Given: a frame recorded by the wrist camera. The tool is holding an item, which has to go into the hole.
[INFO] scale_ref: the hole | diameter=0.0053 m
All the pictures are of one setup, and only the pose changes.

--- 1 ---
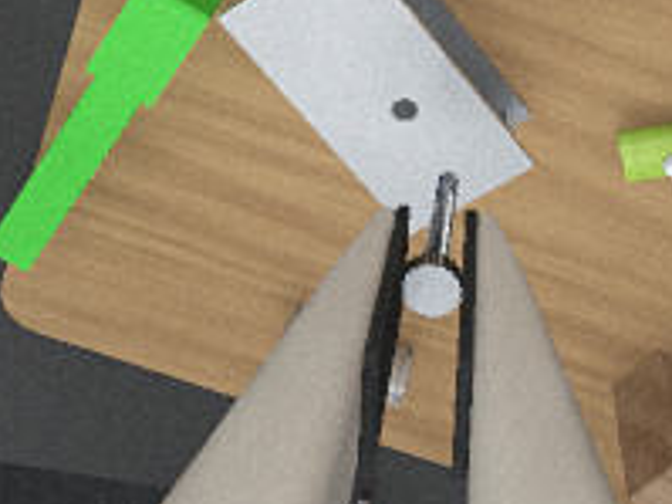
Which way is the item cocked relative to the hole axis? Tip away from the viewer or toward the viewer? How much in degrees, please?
4° away
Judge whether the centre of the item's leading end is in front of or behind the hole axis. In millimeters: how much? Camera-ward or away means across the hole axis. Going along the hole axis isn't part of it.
0.3 mm behind

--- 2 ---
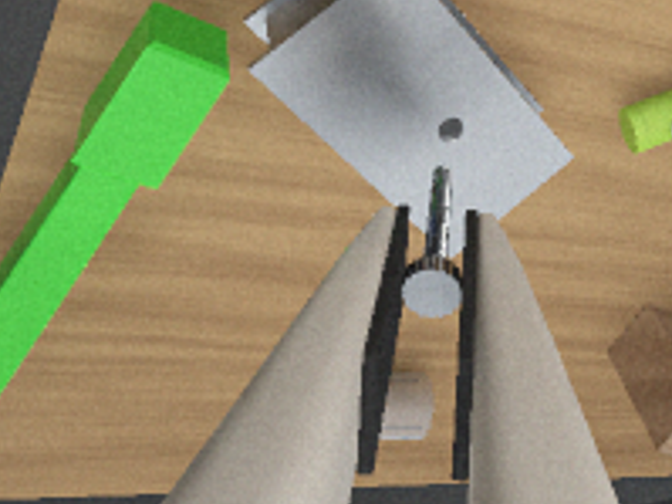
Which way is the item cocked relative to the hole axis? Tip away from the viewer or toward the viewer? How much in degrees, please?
7° away

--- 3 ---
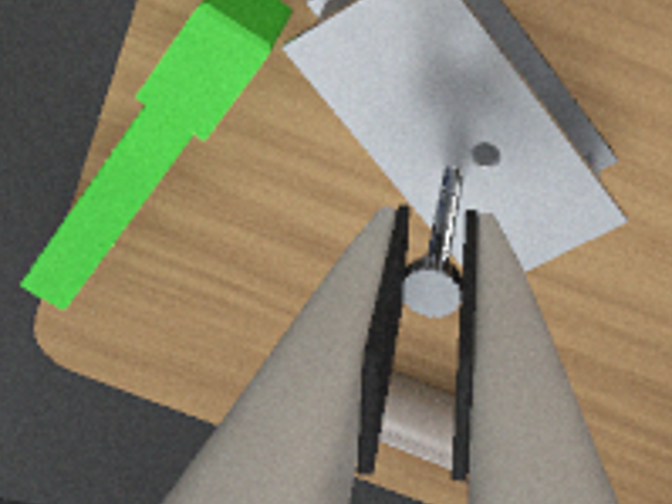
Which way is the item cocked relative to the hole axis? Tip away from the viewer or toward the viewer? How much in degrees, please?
0°
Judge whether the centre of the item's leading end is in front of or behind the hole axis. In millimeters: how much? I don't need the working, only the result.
3.0 mm behind

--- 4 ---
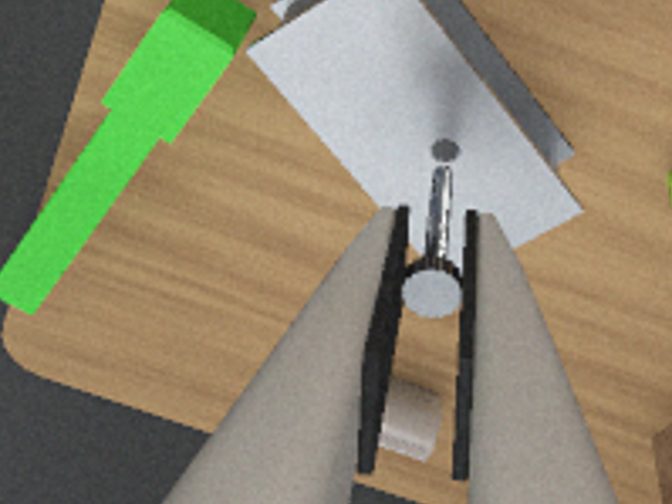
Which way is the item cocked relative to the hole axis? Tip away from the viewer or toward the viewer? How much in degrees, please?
0°
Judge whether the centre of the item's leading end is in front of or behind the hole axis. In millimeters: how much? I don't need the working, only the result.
0.0 mm

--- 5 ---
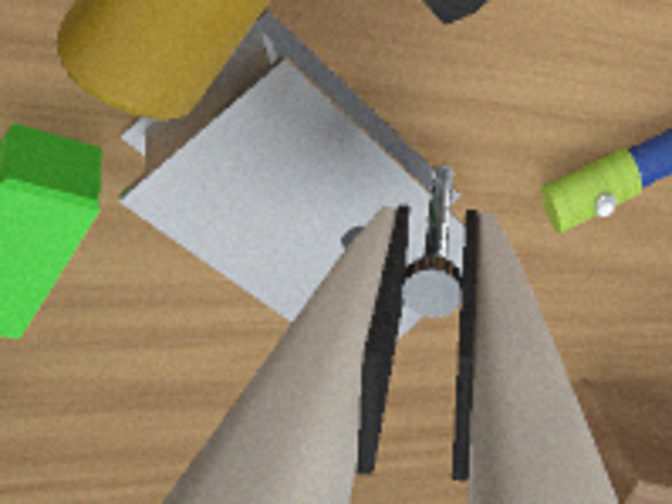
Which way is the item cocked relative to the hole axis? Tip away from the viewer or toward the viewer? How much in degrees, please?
8° away
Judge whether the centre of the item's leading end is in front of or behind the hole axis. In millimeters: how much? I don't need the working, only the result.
4.6 mm in front

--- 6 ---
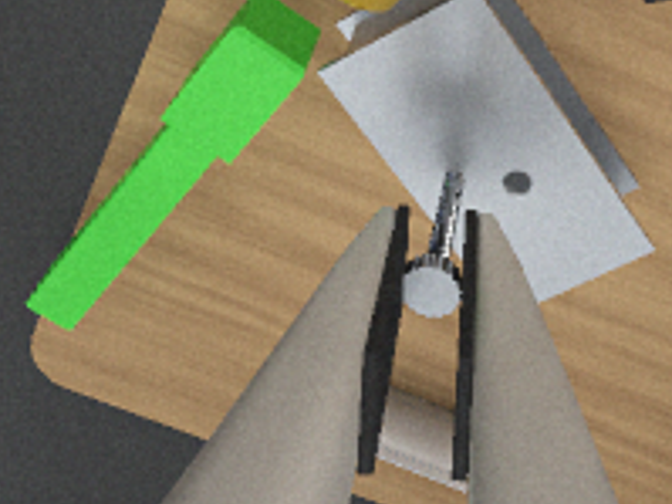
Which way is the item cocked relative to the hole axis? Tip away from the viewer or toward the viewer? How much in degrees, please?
3° away
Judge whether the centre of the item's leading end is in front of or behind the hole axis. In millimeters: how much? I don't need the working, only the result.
1.4 mm in front

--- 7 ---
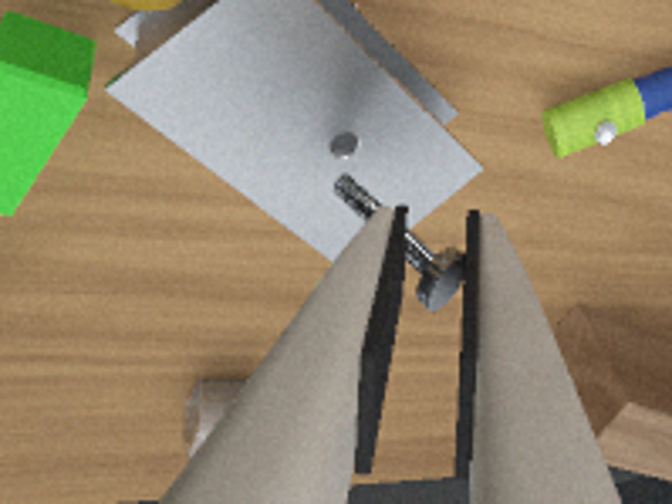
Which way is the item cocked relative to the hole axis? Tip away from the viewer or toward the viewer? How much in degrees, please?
11° toward
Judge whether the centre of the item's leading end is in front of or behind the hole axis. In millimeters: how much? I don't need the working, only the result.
2.8 mm behind

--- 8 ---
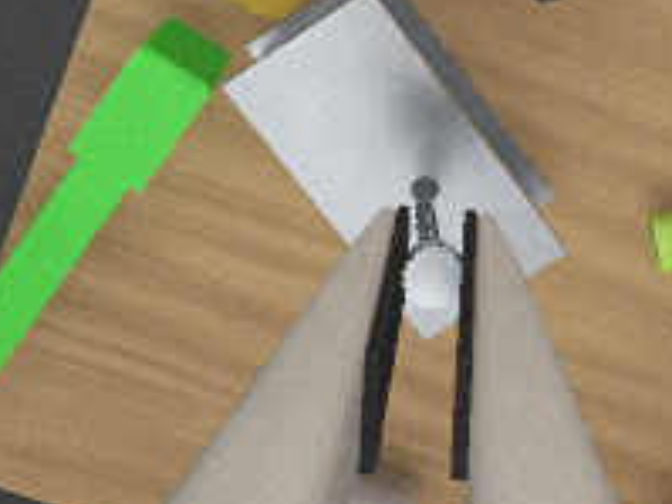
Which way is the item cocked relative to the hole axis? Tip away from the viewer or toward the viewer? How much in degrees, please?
14° away
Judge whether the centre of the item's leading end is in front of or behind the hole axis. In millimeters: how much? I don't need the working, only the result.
2.0 mm behind
